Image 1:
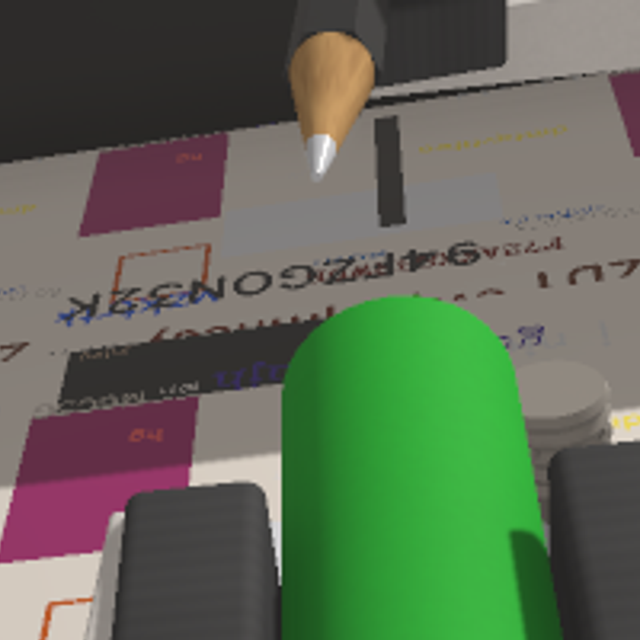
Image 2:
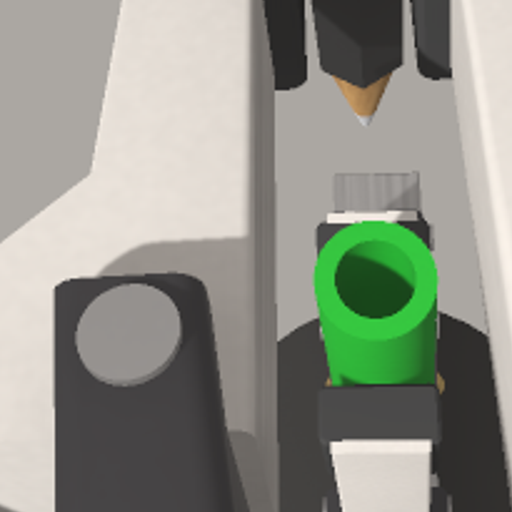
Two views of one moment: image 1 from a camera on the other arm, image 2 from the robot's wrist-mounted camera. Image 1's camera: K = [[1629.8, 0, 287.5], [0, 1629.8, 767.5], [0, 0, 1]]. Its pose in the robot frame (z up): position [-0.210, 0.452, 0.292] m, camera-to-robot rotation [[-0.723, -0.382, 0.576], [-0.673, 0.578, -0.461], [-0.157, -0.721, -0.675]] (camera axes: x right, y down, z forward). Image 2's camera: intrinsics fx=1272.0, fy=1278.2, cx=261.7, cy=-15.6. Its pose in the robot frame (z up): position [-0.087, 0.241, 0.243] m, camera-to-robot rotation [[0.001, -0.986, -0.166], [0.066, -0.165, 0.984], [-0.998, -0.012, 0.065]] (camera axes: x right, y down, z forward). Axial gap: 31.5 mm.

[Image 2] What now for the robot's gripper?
Tilt the gripped piece's back end 5 degrees to the far side, pivoting on its leading end. Shift the gripped piece 4.7 mm to the near side. Then slide it straight in.
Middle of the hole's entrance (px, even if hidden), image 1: (398, 401)
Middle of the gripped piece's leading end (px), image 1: (316, 176)
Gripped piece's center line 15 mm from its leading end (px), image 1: (329, 90)
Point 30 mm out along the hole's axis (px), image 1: (379, 177)
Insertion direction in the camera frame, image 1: [0.00, 0.72, -0.69]
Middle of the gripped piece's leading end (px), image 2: (365, 122)
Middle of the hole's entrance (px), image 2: (375, 278)
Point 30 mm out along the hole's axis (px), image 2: (367, 172)
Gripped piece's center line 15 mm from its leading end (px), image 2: (361, 60)
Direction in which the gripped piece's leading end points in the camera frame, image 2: [0.10, 0.47, 0.88]
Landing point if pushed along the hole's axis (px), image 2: (374, 241)
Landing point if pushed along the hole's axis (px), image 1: (324, 411)
